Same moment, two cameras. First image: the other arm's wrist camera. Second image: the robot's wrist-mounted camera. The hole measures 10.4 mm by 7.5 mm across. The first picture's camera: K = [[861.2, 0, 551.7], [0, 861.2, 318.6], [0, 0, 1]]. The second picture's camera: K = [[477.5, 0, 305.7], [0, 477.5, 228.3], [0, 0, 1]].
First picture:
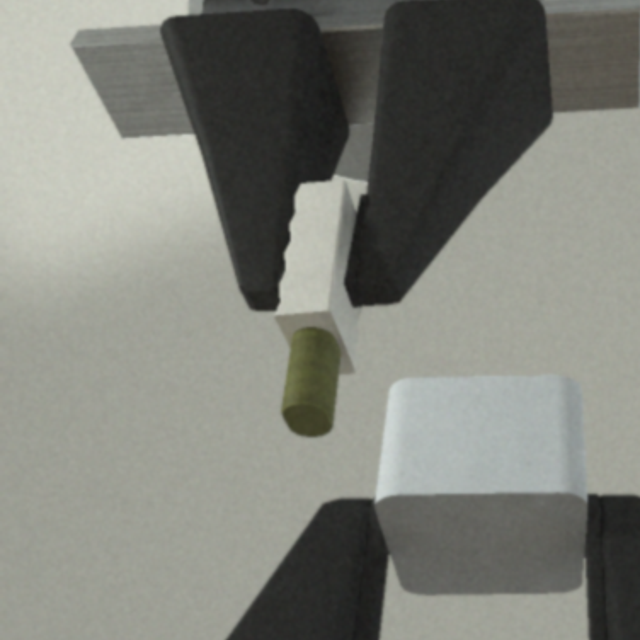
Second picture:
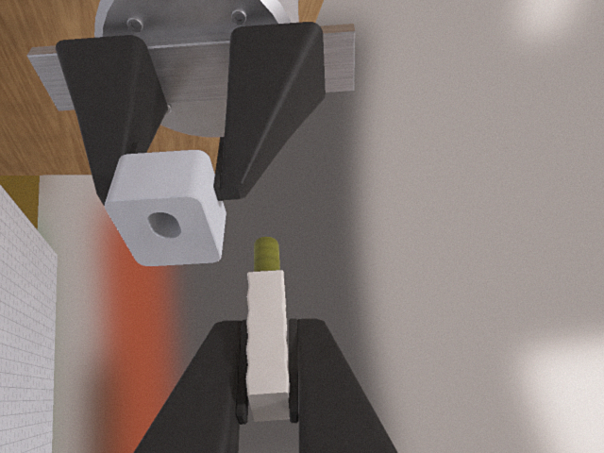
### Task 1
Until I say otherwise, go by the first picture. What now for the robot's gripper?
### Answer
Tilt the grasped object's back end 3 deg right, pivoting on its leading end. Turn it 3 deg counterclockwise, as seen from its back end. Move the grasped object 23.4 mm right and 10.8 mm towards the camera. Then guide it straight in.
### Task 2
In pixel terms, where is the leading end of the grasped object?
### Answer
[307, 421]
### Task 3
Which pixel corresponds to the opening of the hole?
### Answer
[485, 421]
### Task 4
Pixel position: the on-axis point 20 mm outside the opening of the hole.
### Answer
[490, 305]
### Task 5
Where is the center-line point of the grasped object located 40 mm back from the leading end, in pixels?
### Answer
[333, 216]
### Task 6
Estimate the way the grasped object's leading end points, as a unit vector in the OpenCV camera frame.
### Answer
[0.07, 0.78, -0.62]
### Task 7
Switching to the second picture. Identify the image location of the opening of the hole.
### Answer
[164, 225]
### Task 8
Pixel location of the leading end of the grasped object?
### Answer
[266, 247]
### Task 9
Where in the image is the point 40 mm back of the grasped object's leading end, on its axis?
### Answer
[270, 405]
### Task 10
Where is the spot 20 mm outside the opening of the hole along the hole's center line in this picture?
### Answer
[150, 294]
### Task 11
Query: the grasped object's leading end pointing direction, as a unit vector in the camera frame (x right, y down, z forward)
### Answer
[-0.07, -0.75, 0.65]
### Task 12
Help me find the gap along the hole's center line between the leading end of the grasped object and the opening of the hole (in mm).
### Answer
4.3 mm
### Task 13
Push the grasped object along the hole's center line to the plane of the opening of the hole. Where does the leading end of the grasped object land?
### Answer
[267, 234]
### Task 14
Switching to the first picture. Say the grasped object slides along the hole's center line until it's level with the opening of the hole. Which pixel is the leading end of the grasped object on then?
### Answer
[301, 448]
